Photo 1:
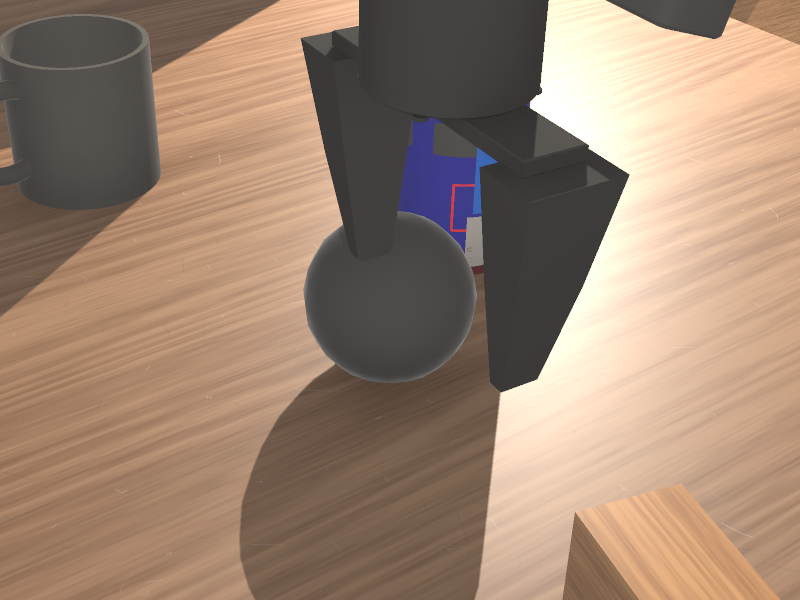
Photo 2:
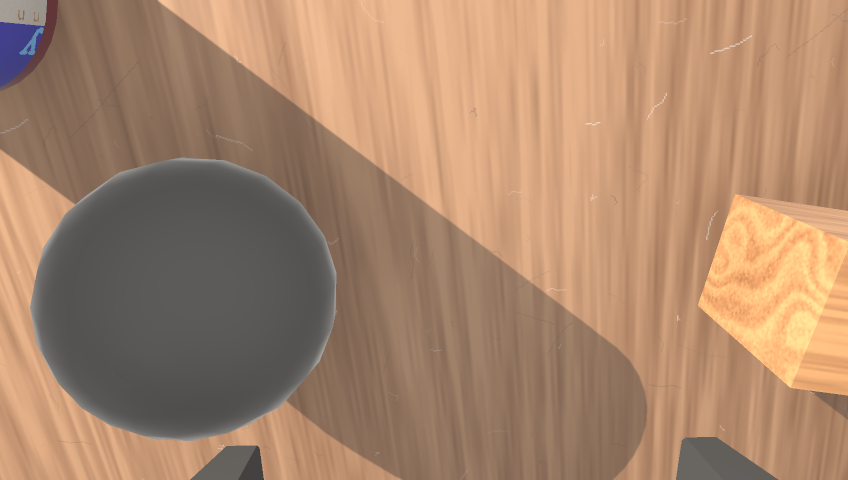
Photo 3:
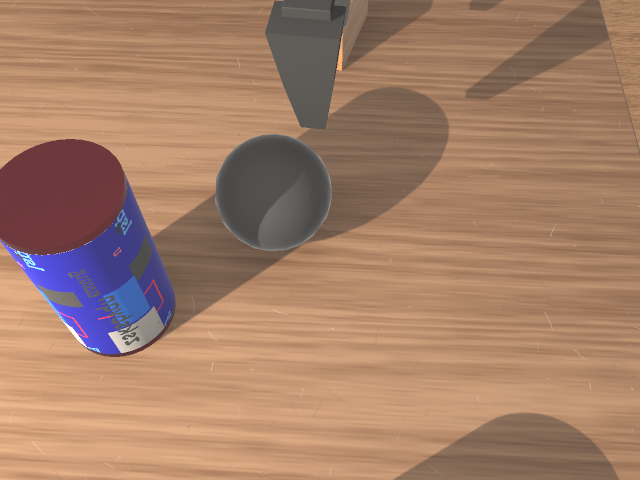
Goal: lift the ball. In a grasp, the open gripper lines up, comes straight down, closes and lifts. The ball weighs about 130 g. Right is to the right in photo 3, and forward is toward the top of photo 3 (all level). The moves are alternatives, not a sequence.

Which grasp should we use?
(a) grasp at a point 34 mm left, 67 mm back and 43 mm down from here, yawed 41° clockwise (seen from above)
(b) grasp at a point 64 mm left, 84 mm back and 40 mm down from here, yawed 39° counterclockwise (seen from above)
(a)

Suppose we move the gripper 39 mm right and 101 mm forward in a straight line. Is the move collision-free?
Yes

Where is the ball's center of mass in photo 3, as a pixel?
(273, 192)
